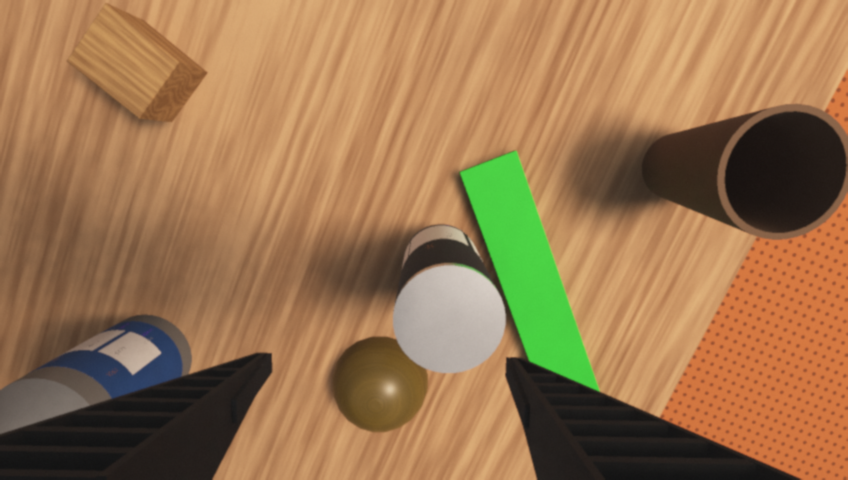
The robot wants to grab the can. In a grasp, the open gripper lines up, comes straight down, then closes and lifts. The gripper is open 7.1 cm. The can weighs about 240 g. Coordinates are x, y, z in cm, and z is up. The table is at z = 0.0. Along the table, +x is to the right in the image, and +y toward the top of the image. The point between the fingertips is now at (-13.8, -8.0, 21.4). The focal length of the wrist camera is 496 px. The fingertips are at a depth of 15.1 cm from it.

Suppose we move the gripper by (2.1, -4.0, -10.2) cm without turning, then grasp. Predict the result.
It slips out as the fingers close.
